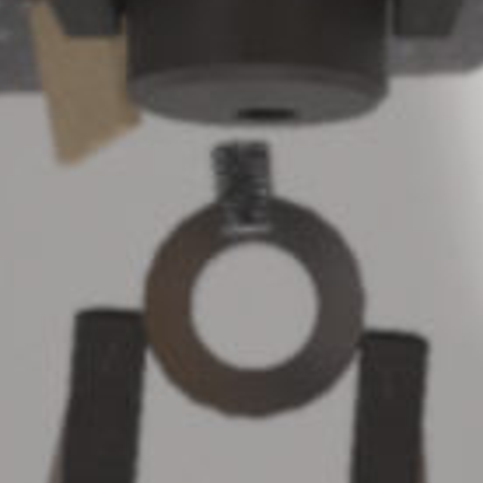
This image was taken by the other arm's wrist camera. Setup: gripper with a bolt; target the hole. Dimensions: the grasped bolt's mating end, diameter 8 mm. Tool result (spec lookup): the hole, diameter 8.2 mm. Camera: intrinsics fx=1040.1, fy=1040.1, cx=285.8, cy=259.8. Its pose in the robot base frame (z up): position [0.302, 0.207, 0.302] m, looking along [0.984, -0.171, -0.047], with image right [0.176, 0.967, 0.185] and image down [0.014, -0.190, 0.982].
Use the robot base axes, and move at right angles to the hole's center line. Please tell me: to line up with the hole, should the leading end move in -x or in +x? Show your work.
Move right ≈ 3.2 mm, along [0.21, 0.96, 0.18]
Move away from the camera ≈ 4.4 mm, along [0.98, -0.21, 0.00]
x: 3.2 × 0.21 + 4.4 × 0.98 = 5.0 mm
=> +x
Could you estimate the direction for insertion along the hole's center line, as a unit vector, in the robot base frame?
[0.04, 0.18, -0.98]
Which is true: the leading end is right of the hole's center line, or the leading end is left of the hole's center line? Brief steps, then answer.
Leading end at [240, 146], hole at [267, 114]
Gap along the axis ≈ 4.8 mm
Pushed straight in, it lands at [240, 107]
Its miss has a component of 26.2 px left
Scale that way ≈ 8.09 px/mm
Offset = 26.2 / 8.09 = 3.2 mm
=> Left
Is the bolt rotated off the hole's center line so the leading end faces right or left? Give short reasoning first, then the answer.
Leading end at [240, 146]
30 mm back along its center line: [262, 394]
If it were straight, that would be at [240, 394]
The difference has a component of 22.1 px right
At about 8.4 px/mm, that's 22.1 / 8.4 = 2.6 mm
Its rear end leans asin(2.6 / 30) = 5° that way, so its leading end points left
=> Left
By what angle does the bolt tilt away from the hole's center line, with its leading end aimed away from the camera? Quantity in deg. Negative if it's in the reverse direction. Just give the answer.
3
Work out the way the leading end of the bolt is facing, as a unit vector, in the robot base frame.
[0.08, 0.08, -0.99]
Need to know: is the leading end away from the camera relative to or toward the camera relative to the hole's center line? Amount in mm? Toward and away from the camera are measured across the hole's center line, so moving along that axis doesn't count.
Can't tell exactly from this view: somewhere between 7.0 mm toward and 3.0 mm away. I'd look again from closer, or from another side.
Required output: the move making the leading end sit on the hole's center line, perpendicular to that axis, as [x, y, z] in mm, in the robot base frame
[5.0, 2.2, 0.6]
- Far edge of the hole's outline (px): [266, 120]
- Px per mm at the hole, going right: 7.9
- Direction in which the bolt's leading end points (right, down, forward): [-0.09, -0.99, 0.11]
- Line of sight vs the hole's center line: 79 deg
